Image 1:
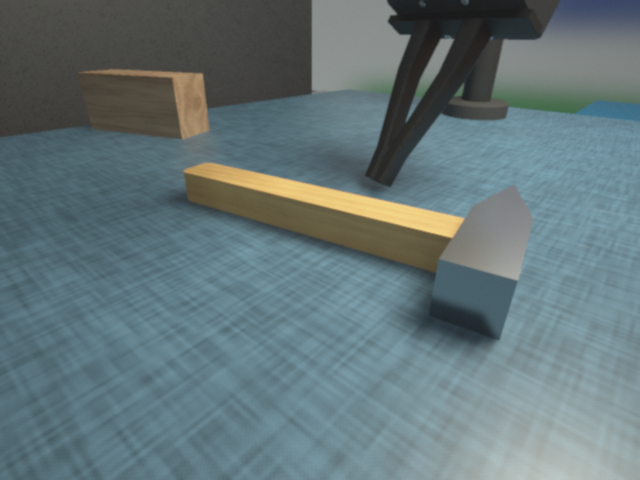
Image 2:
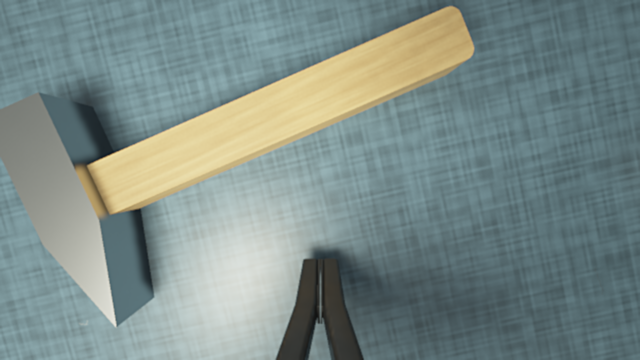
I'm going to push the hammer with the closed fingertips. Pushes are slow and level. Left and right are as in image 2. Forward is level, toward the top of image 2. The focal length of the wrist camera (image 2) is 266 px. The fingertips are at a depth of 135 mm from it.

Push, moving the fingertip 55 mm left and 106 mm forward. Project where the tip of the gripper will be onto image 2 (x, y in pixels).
[207, 53]

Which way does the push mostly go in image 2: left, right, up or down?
up

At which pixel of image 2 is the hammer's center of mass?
[102, 185]

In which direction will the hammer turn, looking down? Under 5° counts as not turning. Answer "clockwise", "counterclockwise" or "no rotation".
counterclockwise
